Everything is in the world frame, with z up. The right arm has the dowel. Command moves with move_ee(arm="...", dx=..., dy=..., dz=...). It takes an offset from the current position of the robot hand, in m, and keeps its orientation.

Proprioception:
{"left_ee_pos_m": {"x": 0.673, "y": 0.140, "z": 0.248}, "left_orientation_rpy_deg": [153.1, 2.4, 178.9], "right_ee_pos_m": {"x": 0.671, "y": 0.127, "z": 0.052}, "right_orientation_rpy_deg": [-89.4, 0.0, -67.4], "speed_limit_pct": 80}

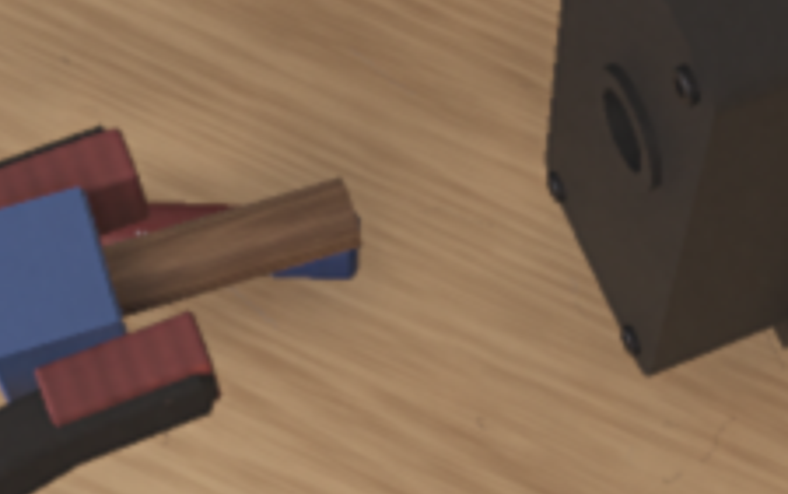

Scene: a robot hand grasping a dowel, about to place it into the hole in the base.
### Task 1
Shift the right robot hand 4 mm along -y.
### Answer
move_ee(arm="right", dx=0.000, dy=-0.004, dz=0.000)
